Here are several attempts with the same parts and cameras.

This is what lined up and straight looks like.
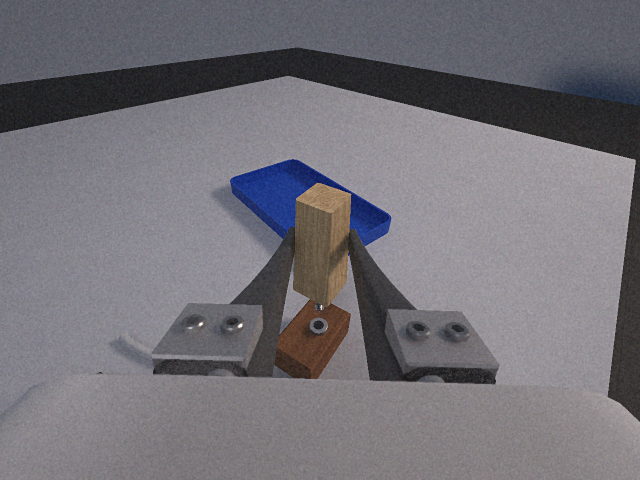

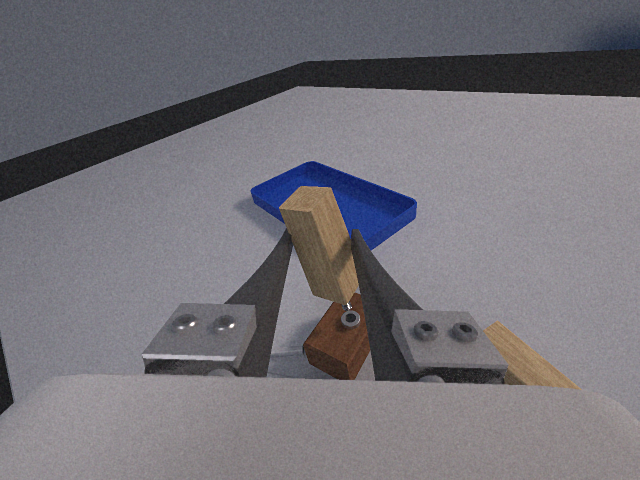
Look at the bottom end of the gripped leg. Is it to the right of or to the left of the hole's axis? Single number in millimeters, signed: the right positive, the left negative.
-1
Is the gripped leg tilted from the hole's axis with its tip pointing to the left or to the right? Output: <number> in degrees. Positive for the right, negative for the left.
+9
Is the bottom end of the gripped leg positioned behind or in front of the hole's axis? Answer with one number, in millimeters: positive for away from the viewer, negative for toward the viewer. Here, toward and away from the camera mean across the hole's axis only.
+1

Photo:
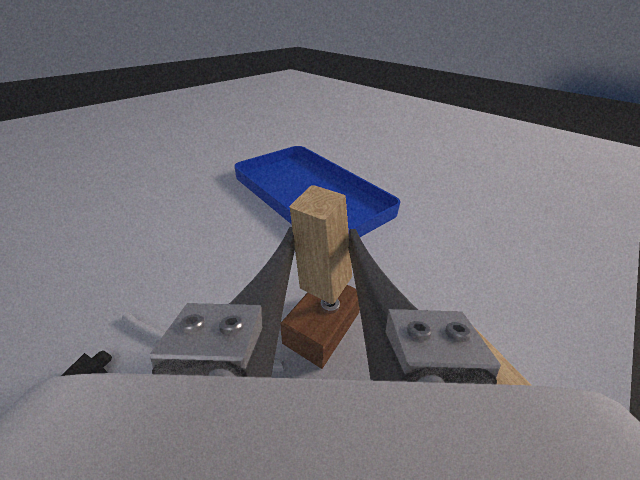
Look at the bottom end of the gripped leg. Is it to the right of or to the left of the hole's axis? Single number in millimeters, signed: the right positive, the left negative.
-1
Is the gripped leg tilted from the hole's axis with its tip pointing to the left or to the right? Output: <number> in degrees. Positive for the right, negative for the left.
+6
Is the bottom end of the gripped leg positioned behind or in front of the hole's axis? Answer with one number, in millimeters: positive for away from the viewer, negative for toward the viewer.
0

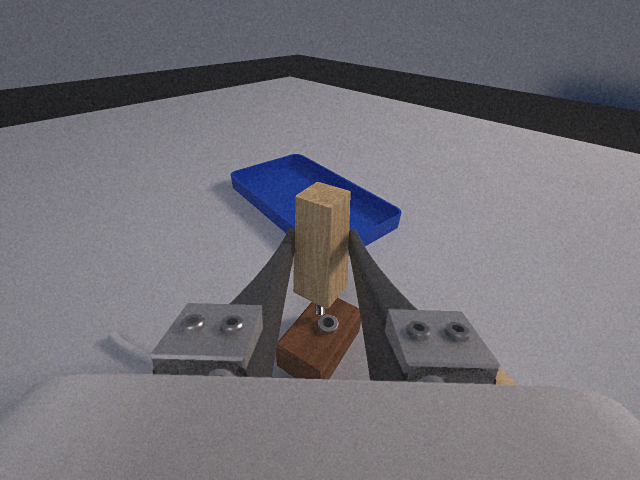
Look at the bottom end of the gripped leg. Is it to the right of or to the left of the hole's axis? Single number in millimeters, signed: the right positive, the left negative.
-6
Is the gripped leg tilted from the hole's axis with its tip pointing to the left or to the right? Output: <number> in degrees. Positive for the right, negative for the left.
+1
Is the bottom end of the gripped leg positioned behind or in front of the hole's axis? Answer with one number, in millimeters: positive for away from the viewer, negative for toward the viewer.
+6

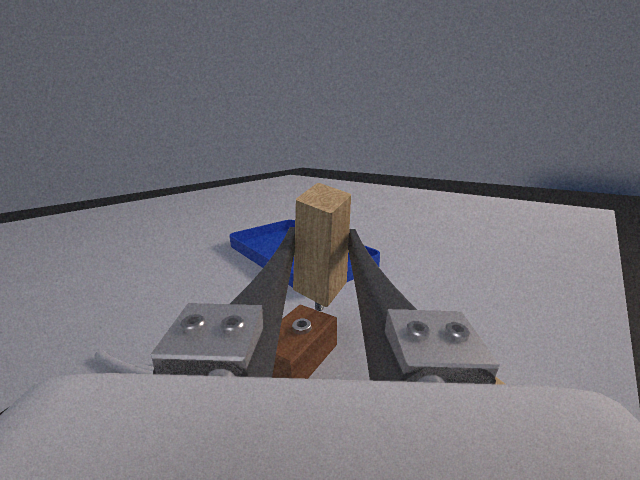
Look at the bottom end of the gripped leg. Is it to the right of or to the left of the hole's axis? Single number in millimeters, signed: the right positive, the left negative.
+12
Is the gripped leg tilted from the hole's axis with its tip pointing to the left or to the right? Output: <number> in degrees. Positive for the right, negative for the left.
-2
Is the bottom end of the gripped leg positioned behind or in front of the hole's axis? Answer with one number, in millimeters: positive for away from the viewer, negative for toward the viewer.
-1

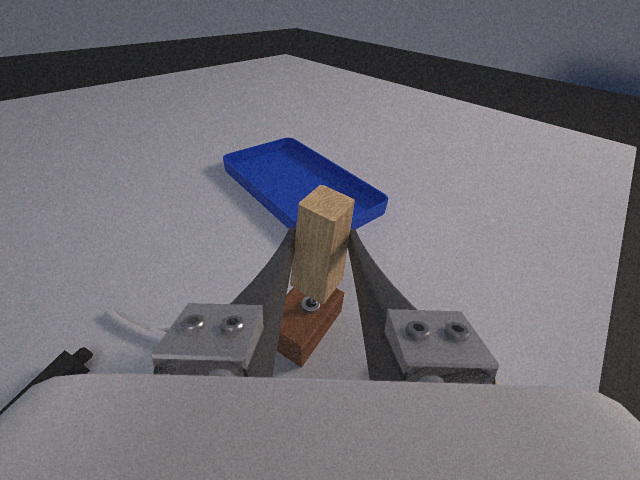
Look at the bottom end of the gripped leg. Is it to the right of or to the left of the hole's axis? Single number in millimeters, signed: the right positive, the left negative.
+2
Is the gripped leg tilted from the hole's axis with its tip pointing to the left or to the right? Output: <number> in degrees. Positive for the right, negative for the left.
-2
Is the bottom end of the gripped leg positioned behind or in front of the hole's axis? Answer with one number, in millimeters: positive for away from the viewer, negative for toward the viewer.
0

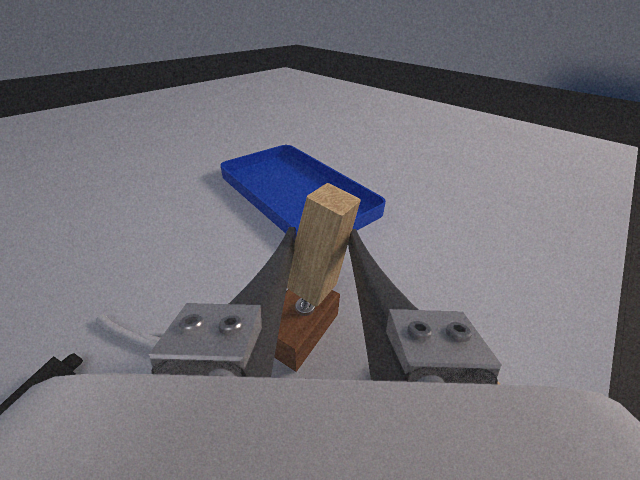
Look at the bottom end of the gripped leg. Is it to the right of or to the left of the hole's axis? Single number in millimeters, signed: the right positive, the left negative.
0
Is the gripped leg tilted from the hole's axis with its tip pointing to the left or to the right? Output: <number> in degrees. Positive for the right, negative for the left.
-10
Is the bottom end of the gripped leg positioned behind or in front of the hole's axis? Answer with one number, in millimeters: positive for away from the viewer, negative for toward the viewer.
-2

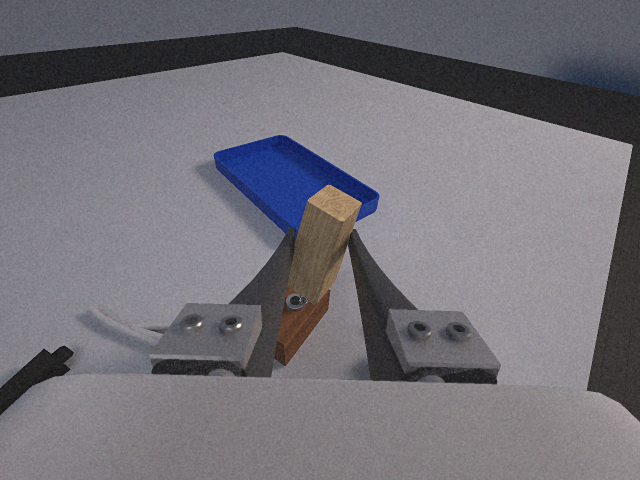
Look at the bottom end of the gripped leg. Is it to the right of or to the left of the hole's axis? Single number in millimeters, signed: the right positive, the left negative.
+5
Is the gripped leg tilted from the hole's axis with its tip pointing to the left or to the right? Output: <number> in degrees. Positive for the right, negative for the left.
-9
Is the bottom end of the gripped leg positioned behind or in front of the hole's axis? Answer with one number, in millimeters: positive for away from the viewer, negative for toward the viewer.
-1
